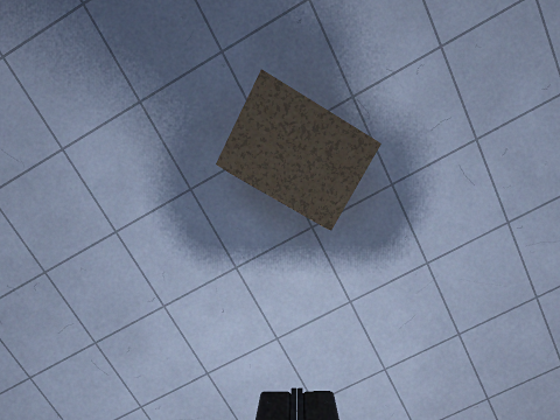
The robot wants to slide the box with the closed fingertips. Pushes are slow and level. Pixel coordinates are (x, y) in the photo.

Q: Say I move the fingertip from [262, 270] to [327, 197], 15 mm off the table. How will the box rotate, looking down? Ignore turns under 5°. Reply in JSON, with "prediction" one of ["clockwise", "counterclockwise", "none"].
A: {"prediction": "counterclockwise"}
